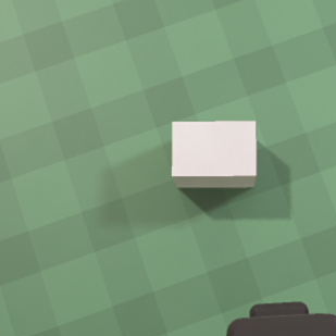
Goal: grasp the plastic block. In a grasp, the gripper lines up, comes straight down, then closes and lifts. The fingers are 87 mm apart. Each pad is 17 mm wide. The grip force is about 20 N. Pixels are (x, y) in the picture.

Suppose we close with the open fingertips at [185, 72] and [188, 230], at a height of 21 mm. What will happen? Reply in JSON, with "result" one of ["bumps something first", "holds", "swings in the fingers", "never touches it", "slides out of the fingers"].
{"result": "holds"}
